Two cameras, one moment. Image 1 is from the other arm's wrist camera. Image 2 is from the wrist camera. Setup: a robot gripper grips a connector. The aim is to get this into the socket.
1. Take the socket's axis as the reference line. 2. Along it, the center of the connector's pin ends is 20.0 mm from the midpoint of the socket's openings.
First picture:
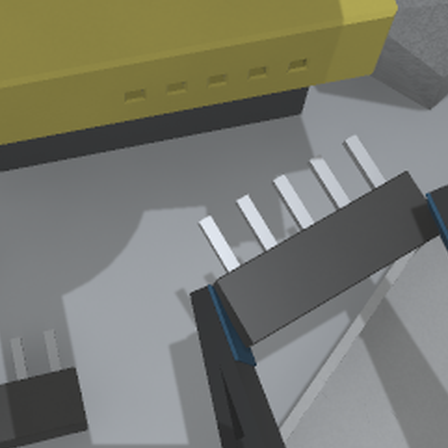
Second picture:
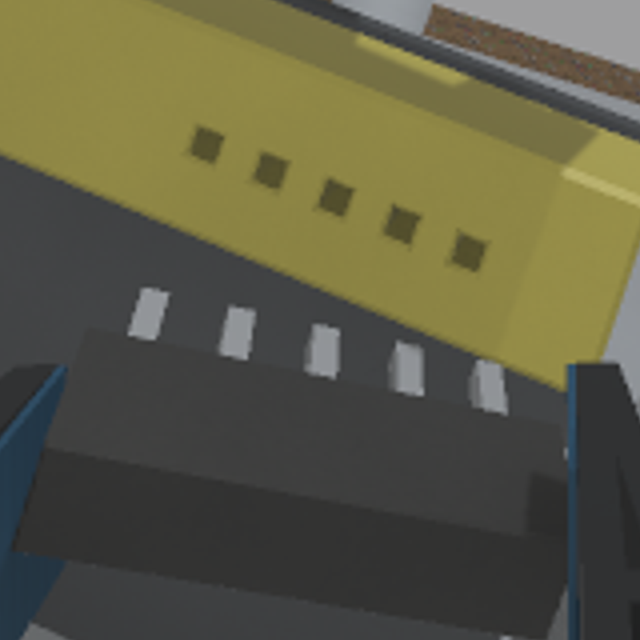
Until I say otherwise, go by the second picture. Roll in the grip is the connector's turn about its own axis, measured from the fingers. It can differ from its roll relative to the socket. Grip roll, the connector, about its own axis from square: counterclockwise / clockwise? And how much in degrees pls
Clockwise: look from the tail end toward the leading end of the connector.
19° clockwise
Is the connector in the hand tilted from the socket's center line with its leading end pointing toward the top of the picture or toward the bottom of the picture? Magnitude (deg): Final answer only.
16° up
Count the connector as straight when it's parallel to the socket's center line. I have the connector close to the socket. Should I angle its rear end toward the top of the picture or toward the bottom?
Top
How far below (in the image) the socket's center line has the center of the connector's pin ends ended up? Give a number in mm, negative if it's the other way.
7
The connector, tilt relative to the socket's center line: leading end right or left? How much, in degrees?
13° left
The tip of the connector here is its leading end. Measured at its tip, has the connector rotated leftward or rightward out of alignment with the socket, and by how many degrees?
Leftward, 13°
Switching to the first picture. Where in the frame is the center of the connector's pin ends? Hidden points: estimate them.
(277, 178)
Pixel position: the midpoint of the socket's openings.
(217, 80)
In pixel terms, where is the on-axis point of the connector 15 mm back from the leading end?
(320, 248)
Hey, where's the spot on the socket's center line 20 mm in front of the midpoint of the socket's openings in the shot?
(244, 173)
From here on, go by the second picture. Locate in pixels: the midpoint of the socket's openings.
(334, 199)
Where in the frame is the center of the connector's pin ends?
(323, 338)
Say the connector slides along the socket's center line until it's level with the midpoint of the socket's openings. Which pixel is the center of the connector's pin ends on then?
(373, 269)
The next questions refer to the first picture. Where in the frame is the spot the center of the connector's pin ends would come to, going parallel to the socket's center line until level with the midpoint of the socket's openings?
(249, 88)
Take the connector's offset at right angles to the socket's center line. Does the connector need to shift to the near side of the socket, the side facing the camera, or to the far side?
near
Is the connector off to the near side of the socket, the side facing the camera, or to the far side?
far
